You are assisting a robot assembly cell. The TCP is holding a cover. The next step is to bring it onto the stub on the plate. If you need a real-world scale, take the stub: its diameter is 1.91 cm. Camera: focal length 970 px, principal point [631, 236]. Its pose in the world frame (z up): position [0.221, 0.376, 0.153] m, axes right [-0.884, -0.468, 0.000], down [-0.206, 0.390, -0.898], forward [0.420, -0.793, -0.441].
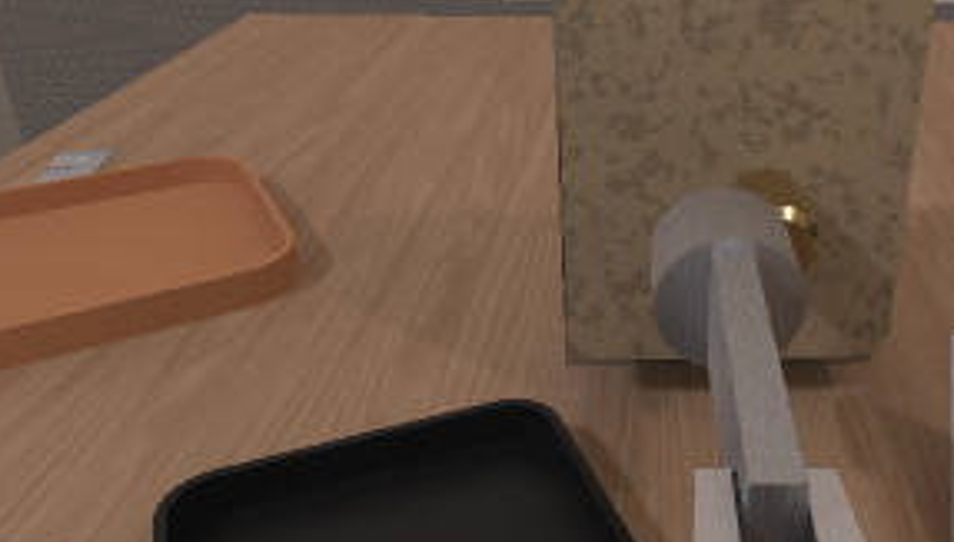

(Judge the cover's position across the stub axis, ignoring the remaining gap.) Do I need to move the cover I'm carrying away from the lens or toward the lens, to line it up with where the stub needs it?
I need to move it away from the lens.

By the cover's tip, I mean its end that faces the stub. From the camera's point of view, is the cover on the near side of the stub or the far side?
The near side.

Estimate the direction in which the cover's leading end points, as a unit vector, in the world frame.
[0.47, -0.88, 0.02]

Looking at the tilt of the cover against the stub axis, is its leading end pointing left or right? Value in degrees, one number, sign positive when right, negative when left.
1.2

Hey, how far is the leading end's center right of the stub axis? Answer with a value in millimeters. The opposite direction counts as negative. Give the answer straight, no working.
-11.9

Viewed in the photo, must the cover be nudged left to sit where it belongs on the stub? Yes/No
No

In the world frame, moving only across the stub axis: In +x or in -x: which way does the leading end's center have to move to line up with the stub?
-x

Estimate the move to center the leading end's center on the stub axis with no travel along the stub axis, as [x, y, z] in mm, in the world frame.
[-11.3, -6.2, -1.6]
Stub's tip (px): [778, 250]
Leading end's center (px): [720, 249]
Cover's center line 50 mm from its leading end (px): [744, 388]
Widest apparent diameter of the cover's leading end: 138 px
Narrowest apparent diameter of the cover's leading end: 121 px
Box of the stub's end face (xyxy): [743, 219, 812, 280]
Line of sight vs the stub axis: 28.6 degrees
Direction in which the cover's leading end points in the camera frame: [0.00, -0.46, 0.89]
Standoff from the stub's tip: 2.6 mm
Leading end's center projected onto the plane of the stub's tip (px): [718, 244]
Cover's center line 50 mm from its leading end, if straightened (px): [749, 384]
